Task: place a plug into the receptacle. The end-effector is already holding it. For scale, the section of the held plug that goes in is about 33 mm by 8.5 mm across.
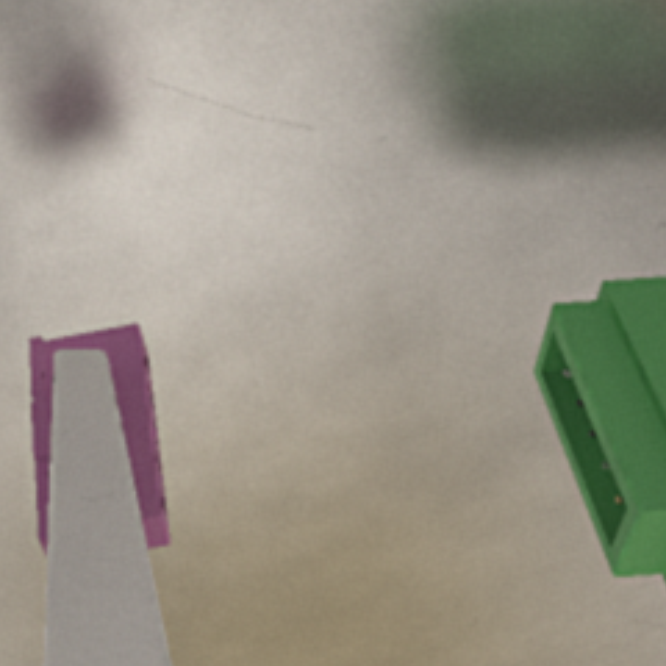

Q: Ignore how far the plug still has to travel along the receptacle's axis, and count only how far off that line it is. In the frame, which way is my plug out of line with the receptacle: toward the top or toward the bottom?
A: top
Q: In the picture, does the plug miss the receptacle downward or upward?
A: It misses upward in the picture.
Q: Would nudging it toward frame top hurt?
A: Yes
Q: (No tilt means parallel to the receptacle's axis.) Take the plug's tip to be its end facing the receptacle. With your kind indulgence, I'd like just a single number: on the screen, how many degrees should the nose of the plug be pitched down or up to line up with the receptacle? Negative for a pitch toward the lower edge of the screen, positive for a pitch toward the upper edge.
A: -6°
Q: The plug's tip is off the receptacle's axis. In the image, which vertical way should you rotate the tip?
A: Down
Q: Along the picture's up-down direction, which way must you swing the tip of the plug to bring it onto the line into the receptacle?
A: Downward
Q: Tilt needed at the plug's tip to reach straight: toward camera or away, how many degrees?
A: Away, 7°
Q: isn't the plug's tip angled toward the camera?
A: yes
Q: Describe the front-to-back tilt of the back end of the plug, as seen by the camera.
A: Leaning away from the camera
